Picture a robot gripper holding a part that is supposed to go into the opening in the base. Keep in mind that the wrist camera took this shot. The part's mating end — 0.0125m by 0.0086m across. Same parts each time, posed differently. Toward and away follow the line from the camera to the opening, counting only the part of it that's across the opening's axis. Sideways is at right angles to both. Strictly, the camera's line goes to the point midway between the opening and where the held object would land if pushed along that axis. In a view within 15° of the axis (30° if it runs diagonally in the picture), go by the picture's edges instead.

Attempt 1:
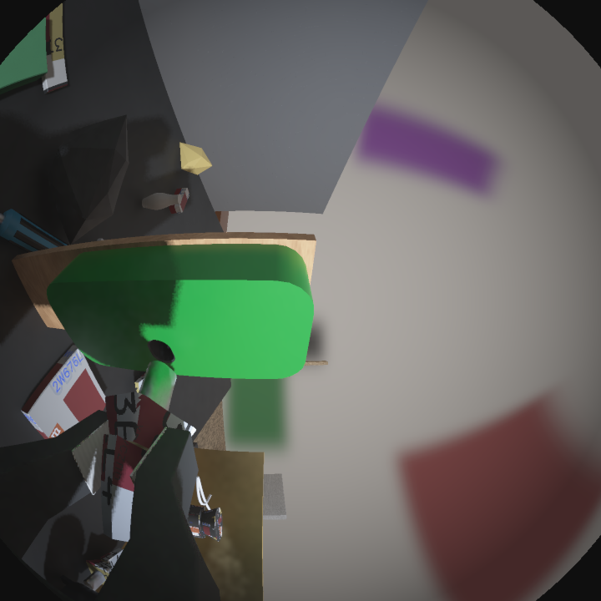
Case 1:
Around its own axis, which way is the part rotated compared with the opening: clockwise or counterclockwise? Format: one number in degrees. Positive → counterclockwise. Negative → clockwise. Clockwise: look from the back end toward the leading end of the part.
+24
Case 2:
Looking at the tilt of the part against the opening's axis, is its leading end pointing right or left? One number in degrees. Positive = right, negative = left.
+1
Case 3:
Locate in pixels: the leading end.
[163, 370]

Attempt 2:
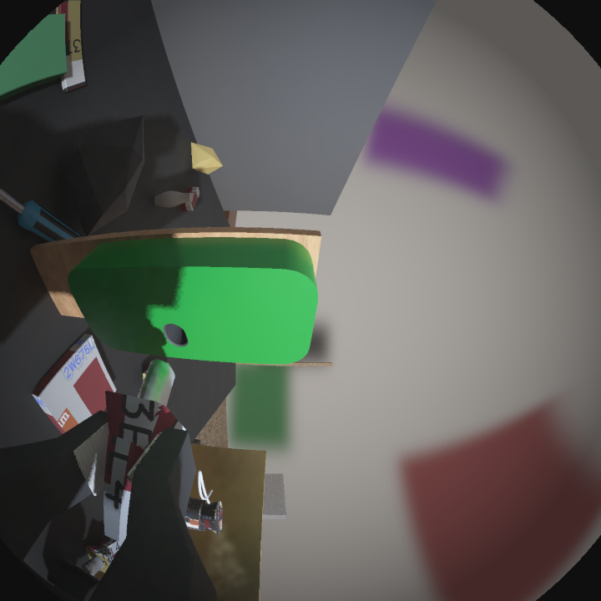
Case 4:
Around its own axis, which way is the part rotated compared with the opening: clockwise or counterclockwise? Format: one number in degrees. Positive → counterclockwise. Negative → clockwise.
0
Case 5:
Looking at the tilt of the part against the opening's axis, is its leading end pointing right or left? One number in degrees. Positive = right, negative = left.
0
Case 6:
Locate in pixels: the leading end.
[163, 369]

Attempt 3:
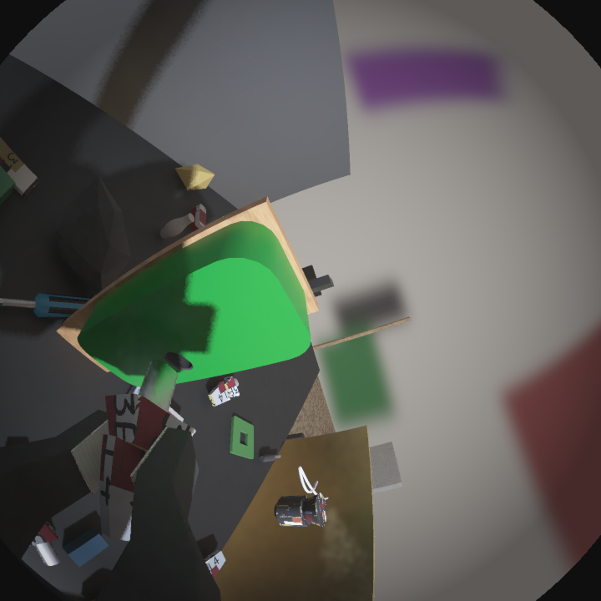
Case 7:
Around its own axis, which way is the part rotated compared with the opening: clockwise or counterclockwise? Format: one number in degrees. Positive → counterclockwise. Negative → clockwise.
-2
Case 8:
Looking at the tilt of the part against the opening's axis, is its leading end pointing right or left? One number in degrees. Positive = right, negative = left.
+3
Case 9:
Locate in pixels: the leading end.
[164, 369]

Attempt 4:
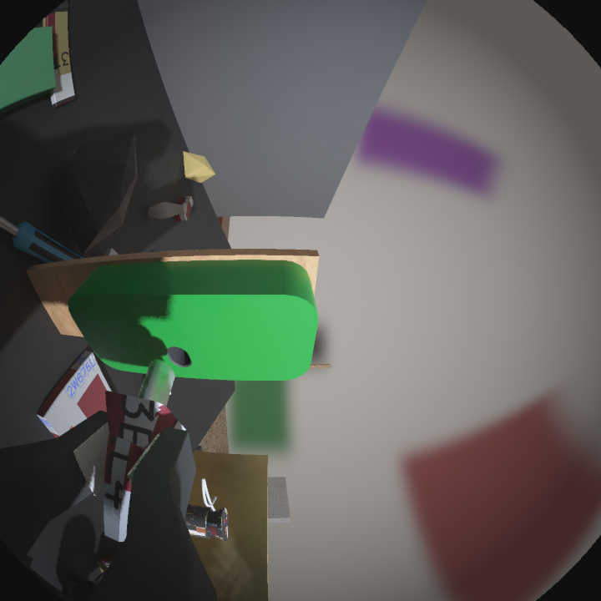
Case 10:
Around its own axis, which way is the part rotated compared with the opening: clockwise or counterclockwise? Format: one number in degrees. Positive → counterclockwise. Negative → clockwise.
-1
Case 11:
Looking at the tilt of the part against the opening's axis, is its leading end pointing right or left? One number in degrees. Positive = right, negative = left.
+1
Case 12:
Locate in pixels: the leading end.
[163, 369]

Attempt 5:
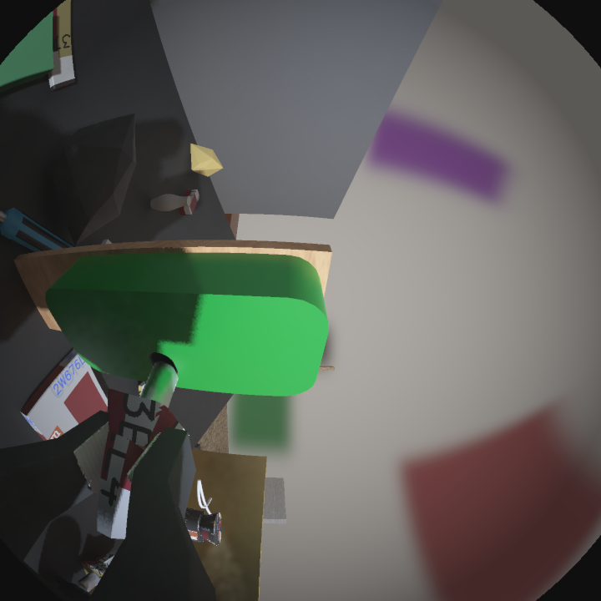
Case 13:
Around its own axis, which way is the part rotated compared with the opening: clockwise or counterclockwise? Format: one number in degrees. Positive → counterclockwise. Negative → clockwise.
0
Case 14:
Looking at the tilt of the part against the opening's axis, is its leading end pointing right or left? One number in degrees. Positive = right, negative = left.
+3
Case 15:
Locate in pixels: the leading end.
[166, 371]

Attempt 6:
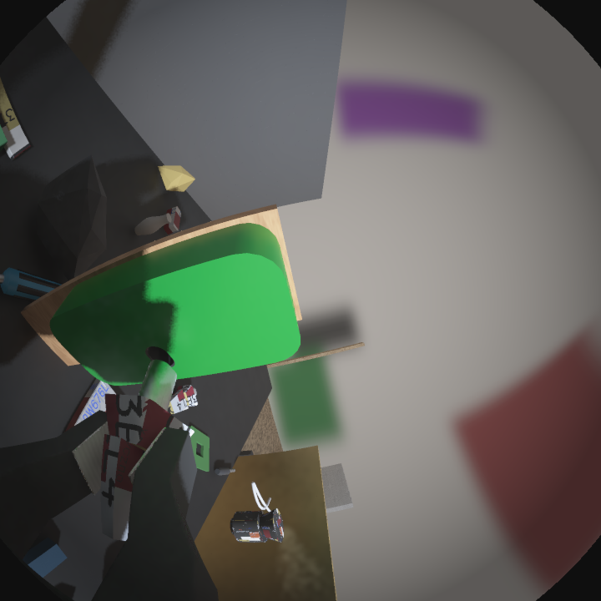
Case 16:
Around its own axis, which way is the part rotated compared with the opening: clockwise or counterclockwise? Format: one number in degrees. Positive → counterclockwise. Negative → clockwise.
+1
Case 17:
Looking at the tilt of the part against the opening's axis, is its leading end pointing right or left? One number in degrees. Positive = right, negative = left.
+5
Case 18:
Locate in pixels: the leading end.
[164, 369]

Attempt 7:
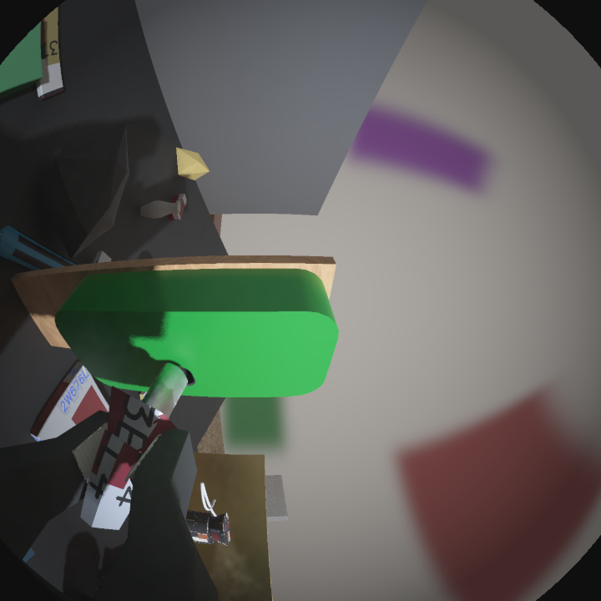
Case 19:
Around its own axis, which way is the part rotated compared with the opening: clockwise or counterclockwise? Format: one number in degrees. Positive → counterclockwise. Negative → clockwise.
0
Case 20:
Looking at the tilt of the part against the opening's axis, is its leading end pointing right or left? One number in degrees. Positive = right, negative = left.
+16
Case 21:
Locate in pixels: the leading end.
[176, 373]

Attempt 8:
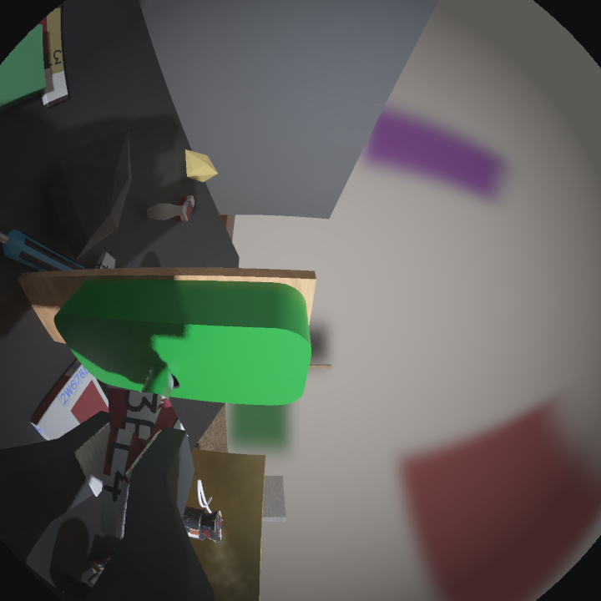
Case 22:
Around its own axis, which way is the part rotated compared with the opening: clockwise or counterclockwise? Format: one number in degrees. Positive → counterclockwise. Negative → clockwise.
0
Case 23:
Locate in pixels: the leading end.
[162, 375]
